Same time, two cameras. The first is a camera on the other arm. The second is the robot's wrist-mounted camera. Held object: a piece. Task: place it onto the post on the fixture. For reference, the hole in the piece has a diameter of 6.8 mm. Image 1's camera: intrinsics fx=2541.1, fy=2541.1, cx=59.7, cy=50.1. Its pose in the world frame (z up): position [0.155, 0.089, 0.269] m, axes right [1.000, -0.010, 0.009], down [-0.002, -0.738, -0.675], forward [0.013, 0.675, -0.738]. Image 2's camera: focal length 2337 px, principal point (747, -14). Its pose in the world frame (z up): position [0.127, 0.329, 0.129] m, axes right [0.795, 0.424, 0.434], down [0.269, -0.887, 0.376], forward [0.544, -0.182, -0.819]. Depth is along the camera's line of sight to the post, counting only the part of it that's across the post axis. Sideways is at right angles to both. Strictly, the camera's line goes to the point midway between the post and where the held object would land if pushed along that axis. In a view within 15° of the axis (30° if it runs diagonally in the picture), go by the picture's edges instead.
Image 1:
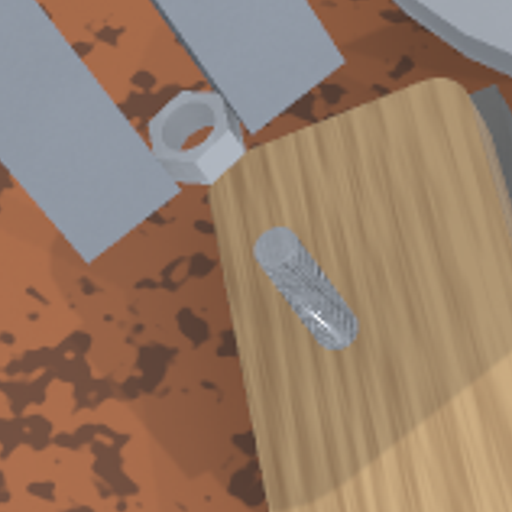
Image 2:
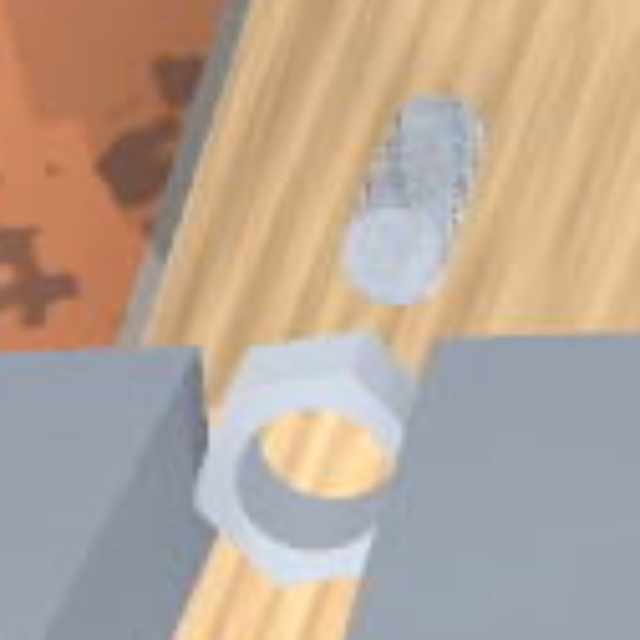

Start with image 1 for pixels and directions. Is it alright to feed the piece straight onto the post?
Yes. It's lined up and straight, so slide it straight on.
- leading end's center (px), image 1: (205, 150)
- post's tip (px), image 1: (274, 246)
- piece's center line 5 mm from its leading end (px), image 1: (188, 126)
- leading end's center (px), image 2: (331, 430)
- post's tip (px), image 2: (391, 258)
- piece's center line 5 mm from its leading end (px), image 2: (313, 480)
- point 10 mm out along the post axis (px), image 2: (364, 330)
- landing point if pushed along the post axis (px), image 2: (394, 258)
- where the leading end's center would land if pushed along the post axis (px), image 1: (276, 245)
